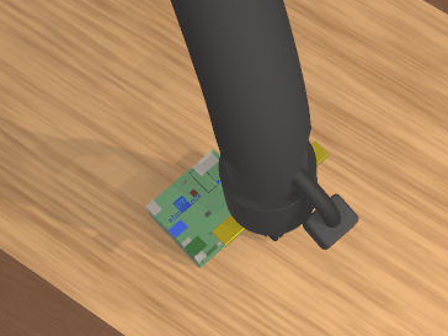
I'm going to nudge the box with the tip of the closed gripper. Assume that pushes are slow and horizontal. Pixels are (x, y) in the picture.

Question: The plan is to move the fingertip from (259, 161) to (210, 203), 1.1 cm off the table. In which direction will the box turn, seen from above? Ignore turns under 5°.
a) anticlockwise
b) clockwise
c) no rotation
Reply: c
